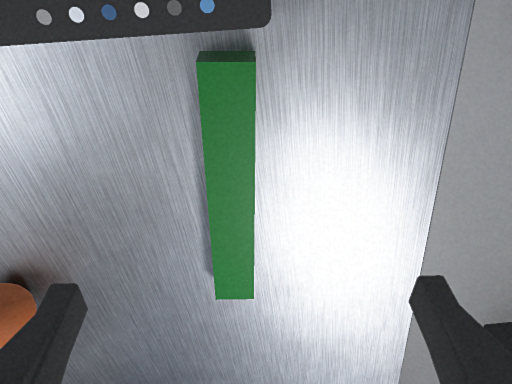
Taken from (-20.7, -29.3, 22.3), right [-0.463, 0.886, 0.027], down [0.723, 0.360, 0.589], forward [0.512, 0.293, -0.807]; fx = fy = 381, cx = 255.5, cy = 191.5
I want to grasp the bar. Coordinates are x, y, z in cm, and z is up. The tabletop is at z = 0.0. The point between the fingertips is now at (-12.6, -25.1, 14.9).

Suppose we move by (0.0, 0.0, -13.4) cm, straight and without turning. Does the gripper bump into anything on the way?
No

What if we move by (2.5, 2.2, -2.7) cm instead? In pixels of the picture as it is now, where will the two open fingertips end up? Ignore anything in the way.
(146, 293) and (387, 287)

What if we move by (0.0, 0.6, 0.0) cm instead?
(105, 302) and (427, 294)

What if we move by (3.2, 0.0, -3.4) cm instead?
(94, 273) and (331, 268)
